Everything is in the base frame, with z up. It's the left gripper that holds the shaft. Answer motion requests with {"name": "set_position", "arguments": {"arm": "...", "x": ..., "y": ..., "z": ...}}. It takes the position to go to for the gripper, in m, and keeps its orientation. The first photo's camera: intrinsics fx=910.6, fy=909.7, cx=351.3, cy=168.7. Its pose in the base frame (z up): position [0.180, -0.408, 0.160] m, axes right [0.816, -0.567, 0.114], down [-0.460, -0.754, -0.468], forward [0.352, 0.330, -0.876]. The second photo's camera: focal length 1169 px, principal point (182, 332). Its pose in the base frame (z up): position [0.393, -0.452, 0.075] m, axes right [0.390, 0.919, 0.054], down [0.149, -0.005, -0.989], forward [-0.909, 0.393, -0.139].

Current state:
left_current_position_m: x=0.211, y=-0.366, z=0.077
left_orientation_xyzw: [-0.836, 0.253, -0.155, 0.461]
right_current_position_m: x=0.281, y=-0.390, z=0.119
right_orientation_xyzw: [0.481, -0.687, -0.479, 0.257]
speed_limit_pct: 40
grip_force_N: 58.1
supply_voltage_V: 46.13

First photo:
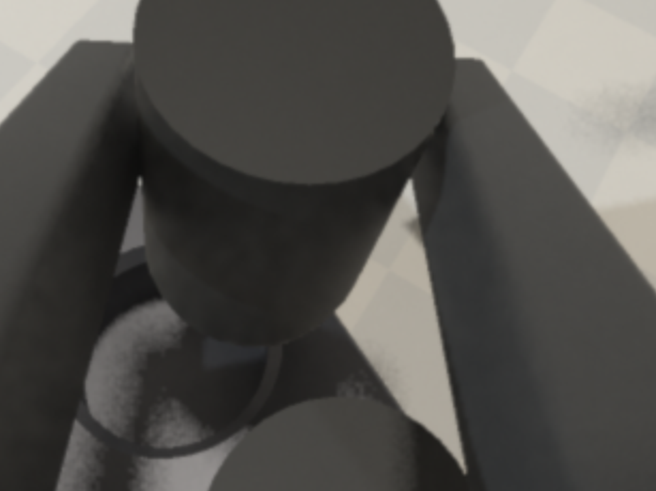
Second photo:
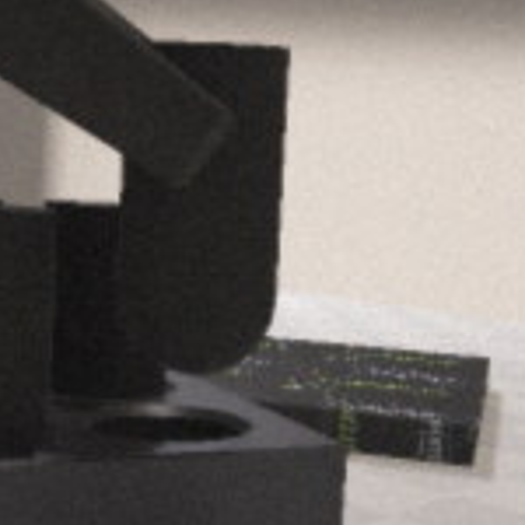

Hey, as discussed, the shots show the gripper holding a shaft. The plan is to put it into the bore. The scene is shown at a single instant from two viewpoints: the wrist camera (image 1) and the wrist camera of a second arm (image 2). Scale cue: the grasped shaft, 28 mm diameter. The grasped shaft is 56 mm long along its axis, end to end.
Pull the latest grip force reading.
58.1 N

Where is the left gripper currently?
x=0.211, y=-0.366, z=0.077

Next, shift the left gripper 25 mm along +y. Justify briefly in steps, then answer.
Now at x=0.211, y=-0.366, z=0.077
Move by x=0.000, y=0.025, z=0.000
x: 0.211 + 0.000 = 0.211
y: -0.366 + 0.025 = -0.341
z: 0.077 + 0.000 = 0.077
Answer: {"name": "set_position", "arguments": {"arm": "left", "x": 0.211, "y": -0.341, "z": 0.077}}
